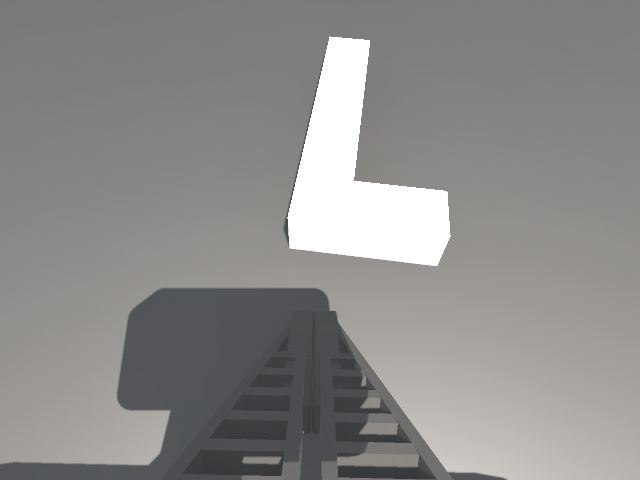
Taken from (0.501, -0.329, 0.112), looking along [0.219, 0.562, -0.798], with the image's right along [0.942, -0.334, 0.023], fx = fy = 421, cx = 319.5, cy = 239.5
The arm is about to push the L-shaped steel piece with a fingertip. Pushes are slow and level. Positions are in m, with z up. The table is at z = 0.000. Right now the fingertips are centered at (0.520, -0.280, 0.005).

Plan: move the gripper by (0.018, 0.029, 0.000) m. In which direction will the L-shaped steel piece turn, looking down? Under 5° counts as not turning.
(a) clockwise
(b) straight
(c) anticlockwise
b
